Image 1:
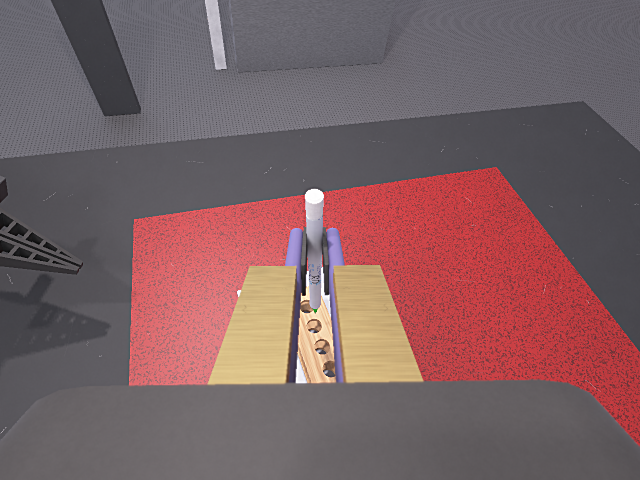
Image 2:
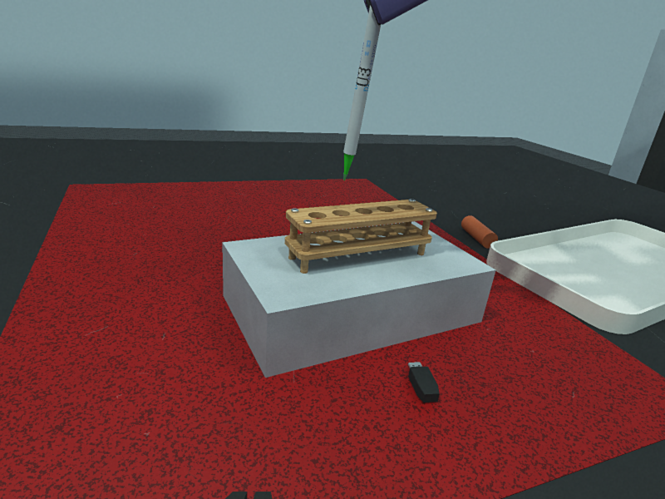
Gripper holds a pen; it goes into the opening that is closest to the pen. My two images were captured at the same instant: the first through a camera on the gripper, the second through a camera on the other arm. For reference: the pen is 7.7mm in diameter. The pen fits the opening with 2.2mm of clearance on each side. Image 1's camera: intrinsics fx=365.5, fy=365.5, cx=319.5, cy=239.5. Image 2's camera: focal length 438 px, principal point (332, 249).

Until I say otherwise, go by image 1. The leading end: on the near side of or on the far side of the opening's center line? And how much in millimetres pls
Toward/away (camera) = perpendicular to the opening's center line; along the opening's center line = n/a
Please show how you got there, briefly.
Image 1: leading end at (315, 313), opening at (314, 325)
Image 2: leading end at (344, 180), opening at (341, 213)
Let g be the gap along the axis, d the offset away from image 1's camera, and s the offset to the right in image 1
s ≈ -0.7 mm
In image 1 it looks 9.0 mm out along the axis: 0.39 g + 0.92 d = 9.0
In image 2 it looks 20.8 mm out along the axis: 0.94 g - 0.01 d + 0.34 s = 20.8
Solving: g = 22.4 mm, d = 0.3 mm
Answer: 0.3 mm to the far side
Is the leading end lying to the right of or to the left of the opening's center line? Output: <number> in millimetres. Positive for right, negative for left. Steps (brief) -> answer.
Leading end at (315, 313), opening at (314, 325)
Gap along the axis ≈ 22.4 mm
Pushed straight in, it lands at (313, 325)
Its miss has a component of 0.9 px left
Scale that way ≈ 1.28 px/mm
Offset = 0.9 / 1.28 = 0.7 mm
Answer: -0.7
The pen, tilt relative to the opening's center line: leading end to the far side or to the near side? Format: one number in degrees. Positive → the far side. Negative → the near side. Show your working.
Leading end at (315, 313)
50 mm back along its center line: (315, 283)
If it were straight, that would be at (320, 279)
The difference has a component of 5.5 px to the near side
At about 1.41 px/mm, that's 5.5 / 1.41 = 3.9 mm
Its top leans asin(3.9 / 50) = 4° that way, so its leading end points to the far side
Answer: 4
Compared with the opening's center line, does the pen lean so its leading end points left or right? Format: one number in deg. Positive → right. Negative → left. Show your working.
Leading end at (315, 313)
50 mm back along its center line: (315, 283)
If it were straight, that would be at (320, 279)
The difference has a component of 4.7 px left
At about 1.61 px/mm, that's 4.7 / 1.61 = 2.9 mm
Its top leans asin(2.9 / 50) = 3° that way, so its leading end points right
Answer: 3
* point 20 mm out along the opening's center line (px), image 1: (316, 315)
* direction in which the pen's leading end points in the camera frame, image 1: [-0.01, 0.53, 0.85]
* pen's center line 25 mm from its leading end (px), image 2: (351, 142)
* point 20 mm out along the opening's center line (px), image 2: (344, 183)
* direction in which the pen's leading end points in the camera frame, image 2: [-0.17, 0.87, 0.47]
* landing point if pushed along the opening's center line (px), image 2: (340, 213)
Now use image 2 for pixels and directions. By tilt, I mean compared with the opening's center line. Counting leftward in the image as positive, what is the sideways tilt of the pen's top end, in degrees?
-5°
